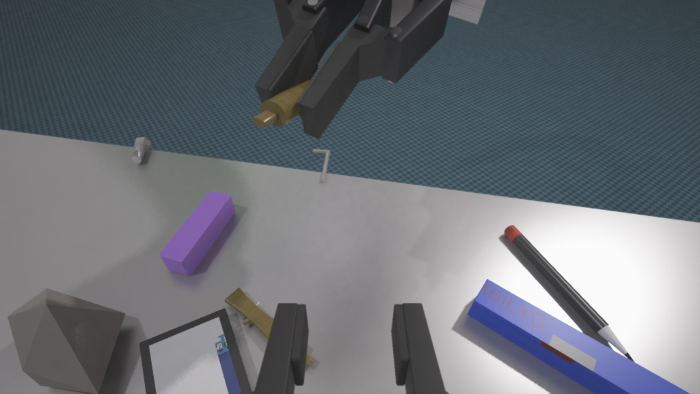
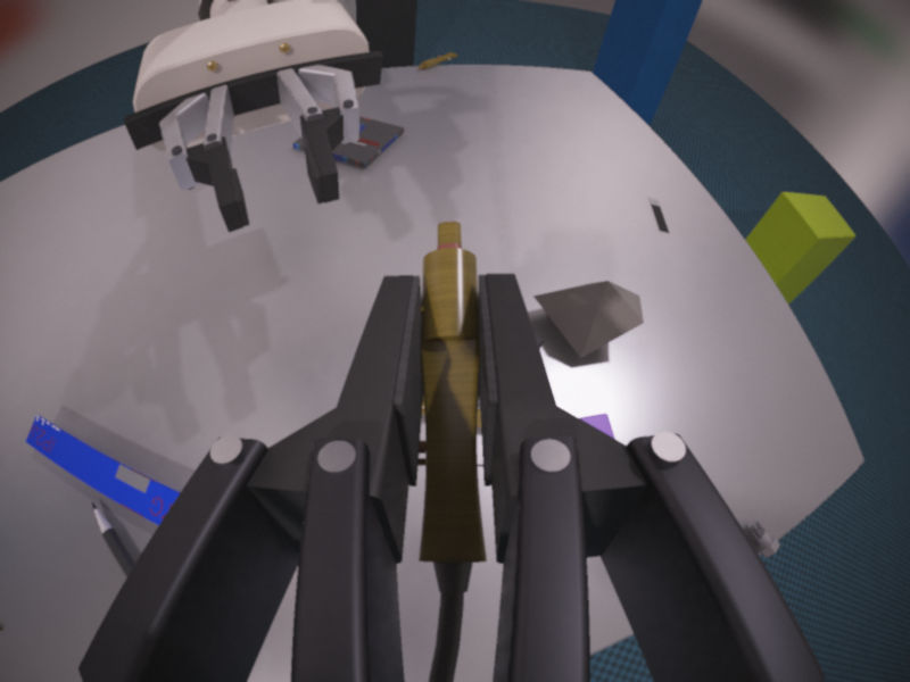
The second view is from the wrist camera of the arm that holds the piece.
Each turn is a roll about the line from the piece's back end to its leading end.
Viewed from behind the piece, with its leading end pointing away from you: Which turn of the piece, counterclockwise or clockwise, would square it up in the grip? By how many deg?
Clockwise, 6°
